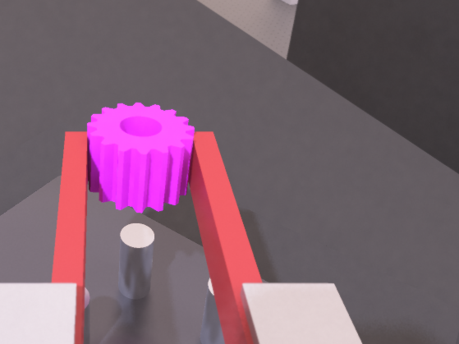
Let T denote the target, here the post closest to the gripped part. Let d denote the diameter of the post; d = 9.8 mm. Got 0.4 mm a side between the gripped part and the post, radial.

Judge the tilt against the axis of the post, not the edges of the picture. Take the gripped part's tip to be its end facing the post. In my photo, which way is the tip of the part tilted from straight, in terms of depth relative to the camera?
Toward the camera
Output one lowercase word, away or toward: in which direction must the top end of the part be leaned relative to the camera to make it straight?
toward
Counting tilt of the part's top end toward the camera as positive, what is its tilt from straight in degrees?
-4.0°
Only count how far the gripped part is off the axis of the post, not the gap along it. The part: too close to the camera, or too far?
Too close
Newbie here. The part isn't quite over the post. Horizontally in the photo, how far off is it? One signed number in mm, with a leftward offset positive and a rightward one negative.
+1.0 mm
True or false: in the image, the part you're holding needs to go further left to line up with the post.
False
